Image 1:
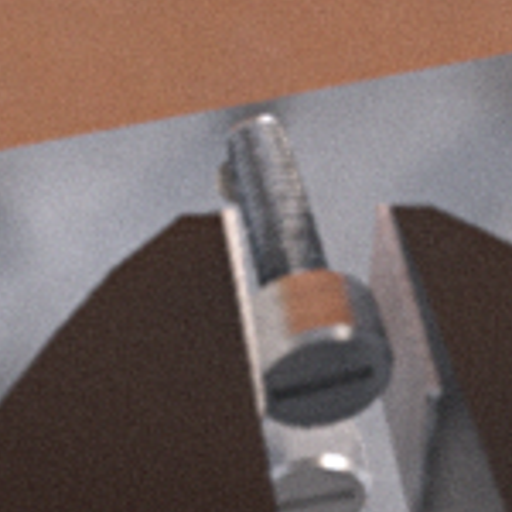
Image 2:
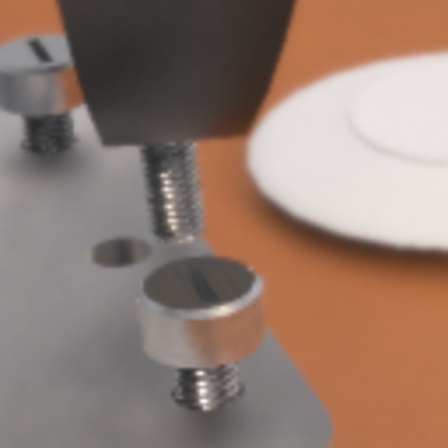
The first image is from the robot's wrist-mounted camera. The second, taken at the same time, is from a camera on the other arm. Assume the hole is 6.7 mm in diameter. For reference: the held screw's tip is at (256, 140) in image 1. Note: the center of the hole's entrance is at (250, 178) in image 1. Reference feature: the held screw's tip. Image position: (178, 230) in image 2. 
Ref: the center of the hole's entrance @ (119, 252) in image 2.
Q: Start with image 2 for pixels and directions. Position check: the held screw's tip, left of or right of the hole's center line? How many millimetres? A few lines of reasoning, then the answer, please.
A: Tip at (178, 230), hole at (119, 252)
Gap along the axis ≈ 1.8 mm
Pushed straight in, it lands at (179, 245)
Its miss has a component of 60.0 px right
Scale that way ≈ 9.59 px/mm
Offset = 60.0 / 9.59 = 6.3 mm
So: 6.3 mm right
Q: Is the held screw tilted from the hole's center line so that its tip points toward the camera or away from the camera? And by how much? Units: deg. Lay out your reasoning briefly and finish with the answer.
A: If it were straight, the held screw would be seen about 63° from end-on
It's seen about 58° from end-on
Its rear end leans 63 - 58 = 5° toward the camera, so its tip points away from the camera
So: 5° away
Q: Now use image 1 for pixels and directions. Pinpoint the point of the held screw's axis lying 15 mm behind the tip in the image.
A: (292, 273)
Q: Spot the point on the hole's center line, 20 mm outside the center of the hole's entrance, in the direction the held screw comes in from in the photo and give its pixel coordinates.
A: (278, 355)
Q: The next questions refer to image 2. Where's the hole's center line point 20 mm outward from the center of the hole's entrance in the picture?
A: (102, 80)
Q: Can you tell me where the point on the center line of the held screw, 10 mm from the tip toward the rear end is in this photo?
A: (167, 149)
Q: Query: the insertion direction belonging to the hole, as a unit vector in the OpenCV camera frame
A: [0.01, 0.91, 0.41]
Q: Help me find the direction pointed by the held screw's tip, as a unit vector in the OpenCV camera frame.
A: [0.03, 0.87, 0.49]
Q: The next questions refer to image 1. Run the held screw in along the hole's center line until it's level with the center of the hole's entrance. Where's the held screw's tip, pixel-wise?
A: (254, 126)
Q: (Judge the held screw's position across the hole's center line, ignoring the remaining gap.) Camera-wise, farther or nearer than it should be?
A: Nearer
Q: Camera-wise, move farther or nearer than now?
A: Farther
